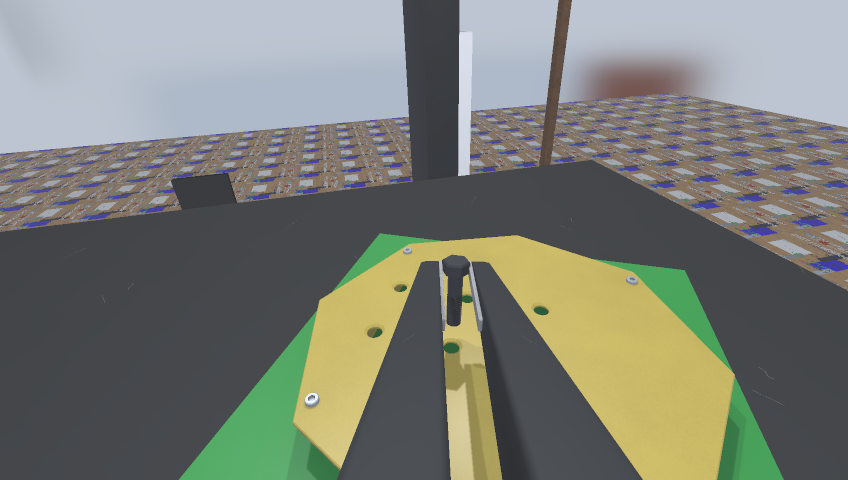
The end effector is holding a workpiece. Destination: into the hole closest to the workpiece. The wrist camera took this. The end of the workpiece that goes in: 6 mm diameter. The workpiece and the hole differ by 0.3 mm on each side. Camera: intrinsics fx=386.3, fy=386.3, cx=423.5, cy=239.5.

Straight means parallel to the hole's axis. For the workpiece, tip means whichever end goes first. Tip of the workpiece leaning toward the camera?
Yes
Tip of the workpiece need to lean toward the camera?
No
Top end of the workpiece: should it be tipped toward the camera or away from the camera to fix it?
toward
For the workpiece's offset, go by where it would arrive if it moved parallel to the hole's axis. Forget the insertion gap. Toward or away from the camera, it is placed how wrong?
Too far away from the camera
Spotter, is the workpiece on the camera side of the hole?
No
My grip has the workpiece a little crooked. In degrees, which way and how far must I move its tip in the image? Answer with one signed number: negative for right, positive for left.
-2°
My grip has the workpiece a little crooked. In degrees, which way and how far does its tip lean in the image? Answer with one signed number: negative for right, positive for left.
2°
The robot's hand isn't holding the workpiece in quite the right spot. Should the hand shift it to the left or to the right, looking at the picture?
It should shift it to the left.
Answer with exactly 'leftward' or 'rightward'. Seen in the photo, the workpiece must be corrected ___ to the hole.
leftward
